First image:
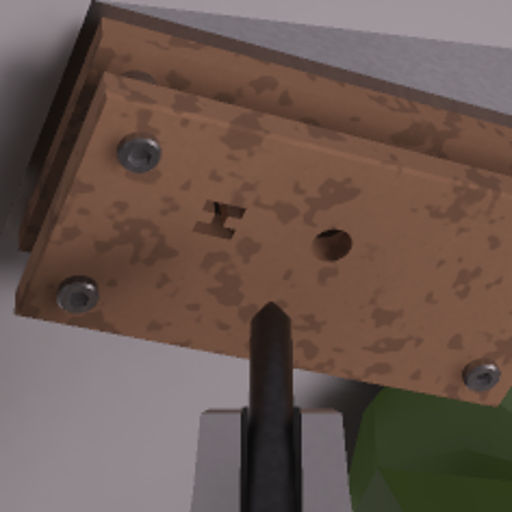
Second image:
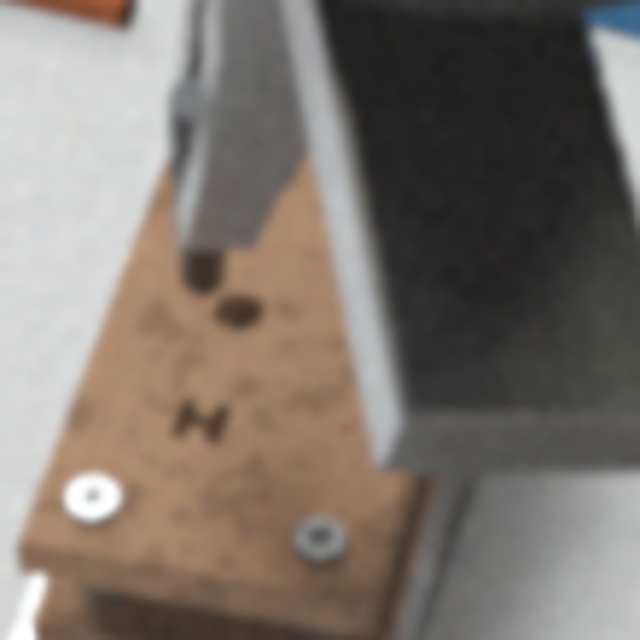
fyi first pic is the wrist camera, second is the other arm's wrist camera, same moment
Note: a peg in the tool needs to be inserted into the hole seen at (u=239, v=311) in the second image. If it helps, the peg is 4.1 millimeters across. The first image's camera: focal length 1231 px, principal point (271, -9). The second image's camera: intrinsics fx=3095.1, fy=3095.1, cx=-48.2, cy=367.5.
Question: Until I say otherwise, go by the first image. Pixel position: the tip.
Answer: (271, 306)

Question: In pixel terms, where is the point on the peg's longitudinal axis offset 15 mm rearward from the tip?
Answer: (271, 428)

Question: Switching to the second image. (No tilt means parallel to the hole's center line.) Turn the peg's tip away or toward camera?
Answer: toward

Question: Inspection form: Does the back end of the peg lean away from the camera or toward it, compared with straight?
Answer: The back end leans 7.9° toward the camera.

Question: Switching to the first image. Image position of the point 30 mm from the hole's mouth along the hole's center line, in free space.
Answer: (392, 470)

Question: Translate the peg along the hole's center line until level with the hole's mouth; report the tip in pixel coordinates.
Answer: (255, 227)

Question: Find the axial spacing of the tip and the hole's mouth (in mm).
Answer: 12.0

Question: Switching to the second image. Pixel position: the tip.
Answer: (204, 292)

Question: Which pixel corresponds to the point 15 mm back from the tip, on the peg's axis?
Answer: (198, 186)

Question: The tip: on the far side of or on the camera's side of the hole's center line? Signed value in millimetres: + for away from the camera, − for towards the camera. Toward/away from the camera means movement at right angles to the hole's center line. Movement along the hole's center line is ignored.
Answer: -8.7

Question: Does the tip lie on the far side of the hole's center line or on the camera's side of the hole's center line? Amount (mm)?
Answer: 8.7 mm to the camera's side

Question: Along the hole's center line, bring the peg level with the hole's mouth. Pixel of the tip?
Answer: (211, 385)

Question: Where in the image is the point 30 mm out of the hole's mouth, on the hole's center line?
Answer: (222, 66)

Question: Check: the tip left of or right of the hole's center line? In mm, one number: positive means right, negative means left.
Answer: -3.0

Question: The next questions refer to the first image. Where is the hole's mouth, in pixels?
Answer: (331, 245)
